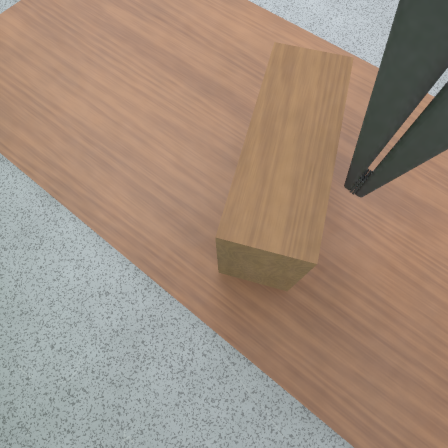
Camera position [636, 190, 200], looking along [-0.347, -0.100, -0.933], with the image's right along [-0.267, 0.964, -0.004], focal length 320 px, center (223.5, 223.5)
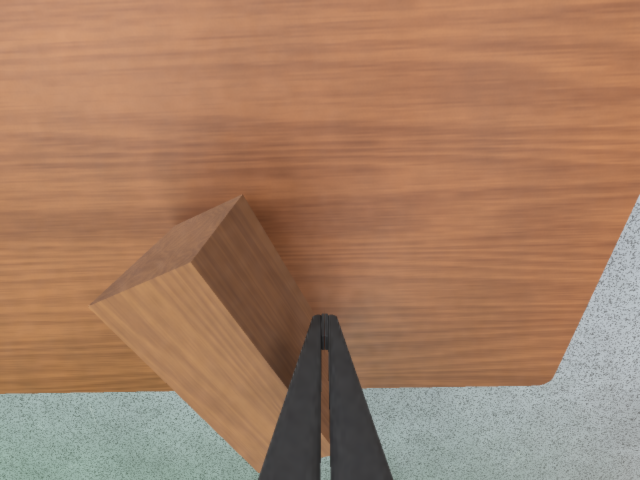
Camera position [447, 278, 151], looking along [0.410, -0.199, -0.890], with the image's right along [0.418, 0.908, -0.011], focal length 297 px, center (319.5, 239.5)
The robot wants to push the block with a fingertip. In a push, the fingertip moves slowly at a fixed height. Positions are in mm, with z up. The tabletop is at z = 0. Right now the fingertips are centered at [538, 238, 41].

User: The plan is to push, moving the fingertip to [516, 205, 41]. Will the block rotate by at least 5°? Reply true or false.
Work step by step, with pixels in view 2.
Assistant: The push goes from [324, 320] to [242, 310].
In view 2, it goes mostly left.
The center of mass is at [250, 332]. Projected to the push's height, it's at [247, 341].
The push's line passes above the center of mass.
Pushing left, above the center of mass, turns it counterclockwise.
Answer: true

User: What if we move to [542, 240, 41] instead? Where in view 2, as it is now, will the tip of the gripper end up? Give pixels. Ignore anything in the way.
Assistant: [331, 324]

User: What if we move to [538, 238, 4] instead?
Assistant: [324, 276]

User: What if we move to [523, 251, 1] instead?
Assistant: [334, 246]

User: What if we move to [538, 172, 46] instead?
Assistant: [206, 366]
